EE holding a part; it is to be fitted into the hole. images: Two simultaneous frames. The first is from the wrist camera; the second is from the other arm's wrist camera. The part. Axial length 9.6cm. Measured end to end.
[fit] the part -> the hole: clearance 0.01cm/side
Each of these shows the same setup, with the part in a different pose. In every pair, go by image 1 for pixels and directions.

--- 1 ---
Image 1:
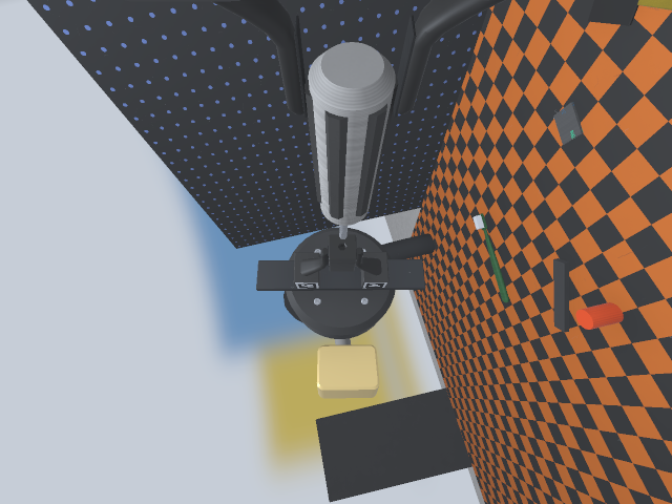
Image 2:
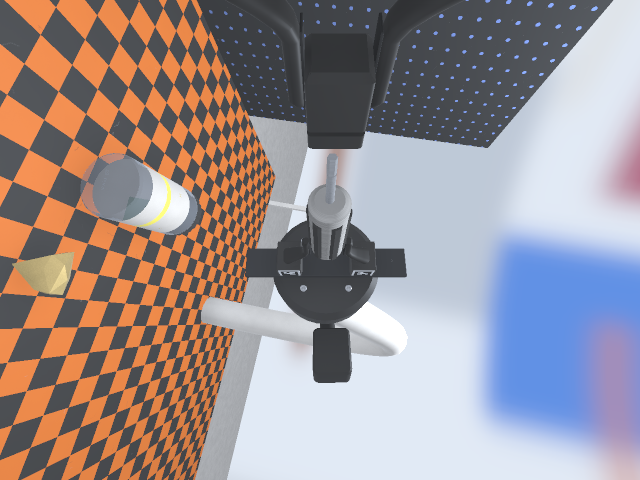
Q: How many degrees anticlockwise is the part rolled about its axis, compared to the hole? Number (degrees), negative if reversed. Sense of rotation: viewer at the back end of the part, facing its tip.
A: 0
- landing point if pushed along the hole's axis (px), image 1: (342, 246)

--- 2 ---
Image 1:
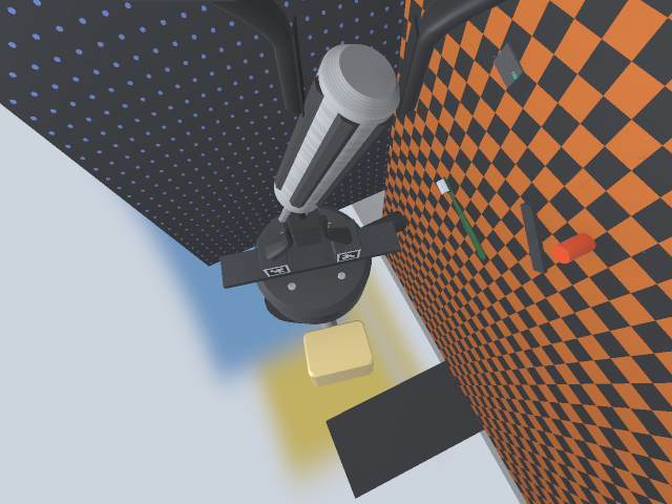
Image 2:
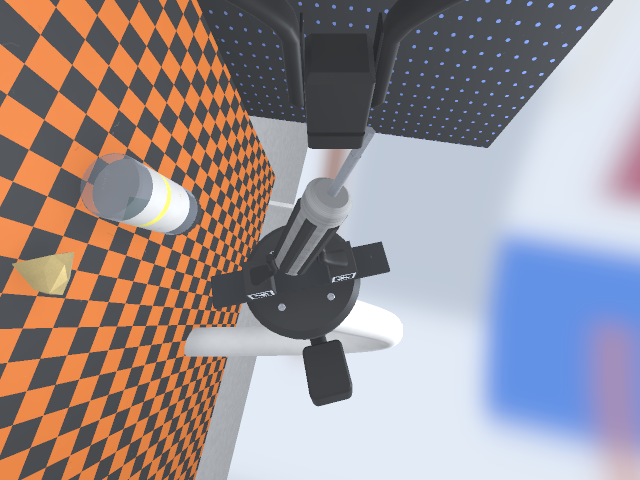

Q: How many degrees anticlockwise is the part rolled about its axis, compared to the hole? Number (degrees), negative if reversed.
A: -5
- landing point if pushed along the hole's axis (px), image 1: (282, 219)

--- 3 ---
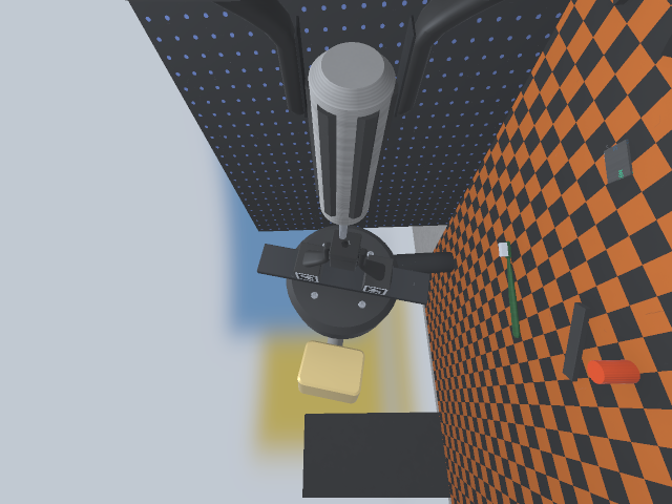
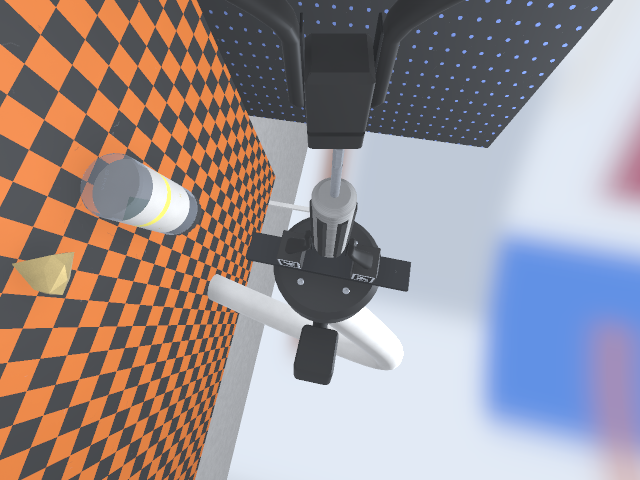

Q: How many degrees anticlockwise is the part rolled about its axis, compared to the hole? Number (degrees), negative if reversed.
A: -4
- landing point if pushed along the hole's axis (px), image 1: (342, 242)

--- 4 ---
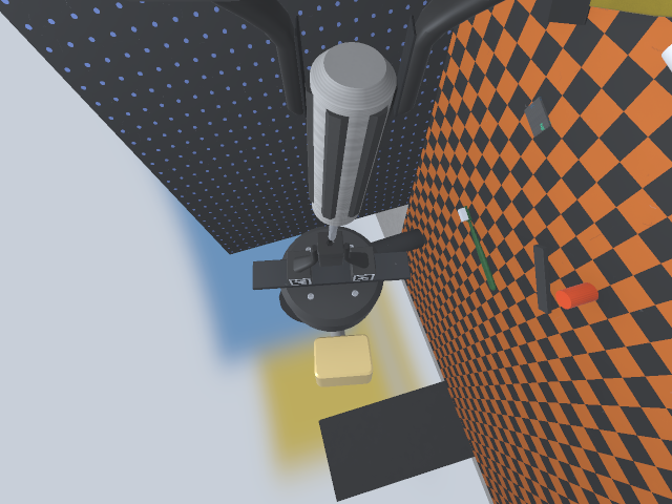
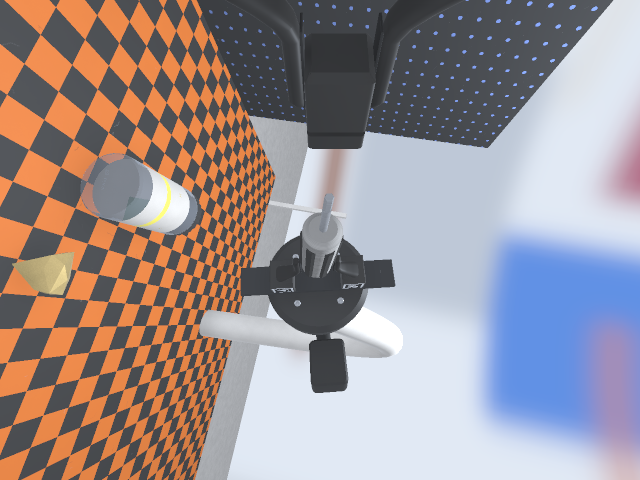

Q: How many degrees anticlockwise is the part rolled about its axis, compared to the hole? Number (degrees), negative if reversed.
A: -4
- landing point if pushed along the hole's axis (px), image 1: (332, 255)

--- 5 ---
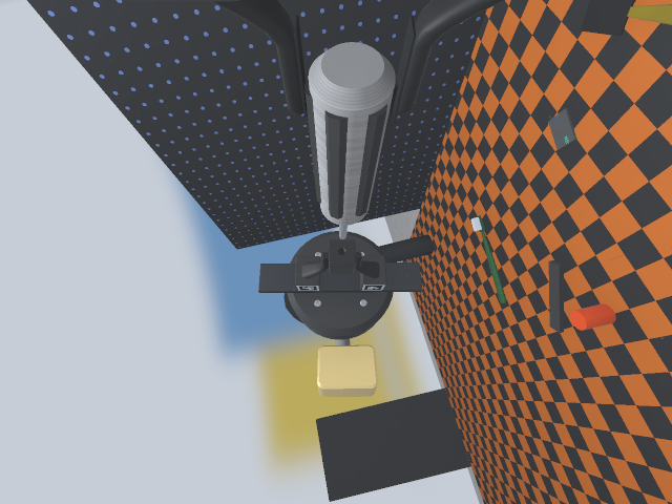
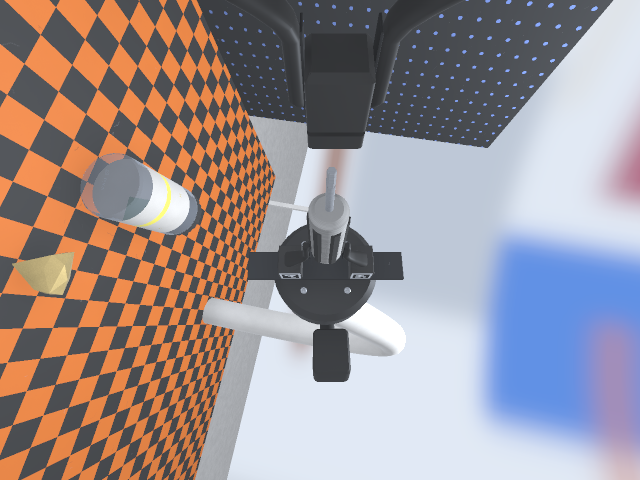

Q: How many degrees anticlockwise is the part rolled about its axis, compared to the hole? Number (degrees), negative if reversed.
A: 0
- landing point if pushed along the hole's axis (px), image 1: (341, 251)
